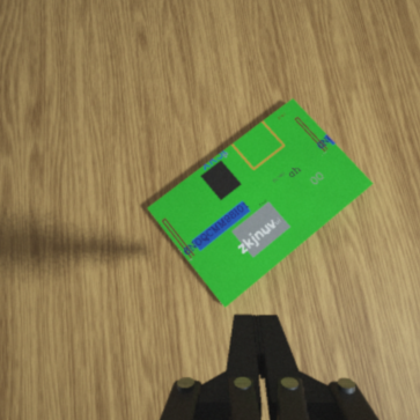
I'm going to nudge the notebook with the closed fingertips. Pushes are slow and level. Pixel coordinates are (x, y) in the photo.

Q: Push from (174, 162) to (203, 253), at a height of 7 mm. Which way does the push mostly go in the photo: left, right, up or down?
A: down

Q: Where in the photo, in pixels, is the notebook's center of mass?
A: (260, 198)

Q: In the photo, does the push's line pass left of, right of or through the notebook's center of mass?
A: Left of it

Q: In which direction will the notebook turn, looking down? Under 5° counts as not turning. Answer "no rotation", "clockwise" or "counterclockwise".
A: counterclockwise
